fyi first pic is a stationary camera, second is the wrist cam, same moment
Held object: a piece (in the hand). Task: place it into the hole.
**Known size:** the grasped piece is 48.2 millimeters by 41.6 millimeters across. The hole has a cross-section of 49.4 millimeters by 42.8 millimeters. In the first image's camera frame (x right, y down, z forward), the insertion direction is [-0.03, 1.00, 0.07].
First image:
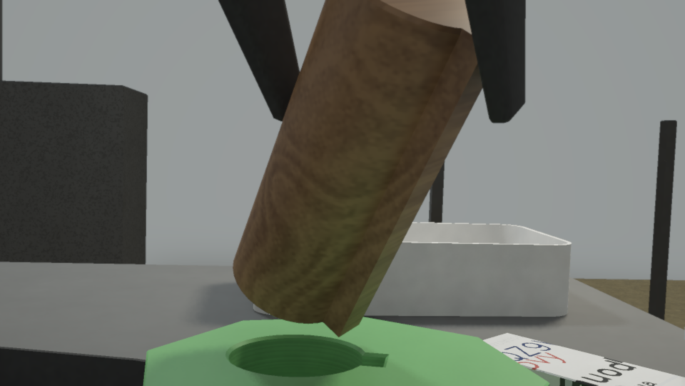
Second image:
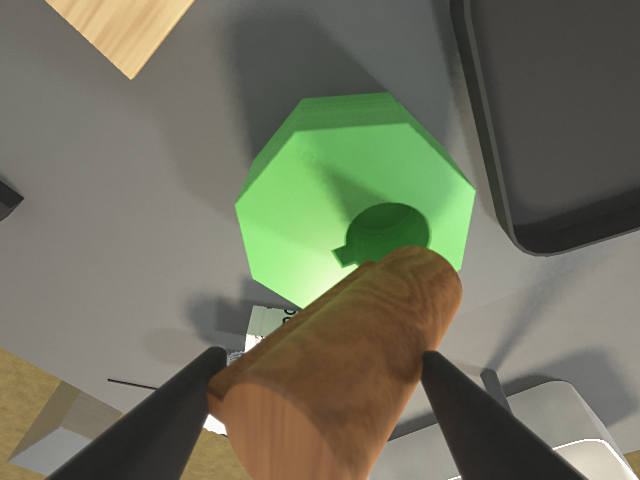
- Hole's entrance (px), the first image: [296, 353]
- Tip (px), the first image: [291, 280]
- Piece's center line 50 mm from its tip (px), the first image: [340, 163]
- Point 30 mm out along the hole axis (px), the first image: [299, 260]
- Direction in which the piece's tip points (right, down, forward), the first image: [-0.34, 0.77, 0.53]
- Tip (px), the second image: [417, 285]
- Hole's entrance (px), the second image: [387, 240]
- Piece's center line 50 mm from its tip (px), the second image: [373, 338]
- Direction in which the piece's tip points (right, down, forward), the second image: [0.55, -0.29, 0.78]
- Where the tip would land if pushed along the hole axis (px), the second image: [410, 259]
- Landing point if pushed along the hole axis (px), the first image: [289, 337]

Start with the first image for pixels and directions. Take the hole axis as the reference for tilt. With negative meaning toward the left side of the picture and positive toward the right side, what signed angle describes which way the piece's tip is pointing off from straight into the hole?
-16°

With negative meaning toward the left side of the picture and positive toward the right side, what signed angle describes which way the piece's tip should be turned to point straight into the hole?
+16°

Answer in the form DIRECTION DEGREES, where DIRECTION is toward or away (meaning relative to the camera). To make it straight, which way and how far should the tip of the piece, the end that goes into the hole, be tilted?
toward 31

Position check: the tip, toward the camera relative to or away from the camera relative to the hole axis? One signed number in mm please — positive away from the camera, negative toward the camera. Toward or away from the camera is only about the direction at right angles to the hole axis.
18.2

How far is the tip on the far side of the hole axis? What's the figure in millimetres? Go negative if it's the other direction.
18.2

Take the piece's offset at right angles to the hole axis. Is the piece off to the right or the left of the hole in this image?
The left

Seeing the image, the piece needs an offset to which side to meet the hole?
The right

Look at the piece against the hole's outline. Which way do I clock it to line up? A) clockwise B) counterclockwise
B

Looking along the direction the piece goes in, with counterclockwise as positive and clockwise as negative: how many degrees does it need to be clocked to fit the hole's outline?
27°

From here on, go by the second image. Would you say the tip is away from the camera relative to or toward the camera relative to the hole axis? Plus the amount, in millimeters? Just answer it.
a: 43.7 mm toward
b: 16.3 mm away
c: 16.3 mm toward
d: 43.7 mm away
b
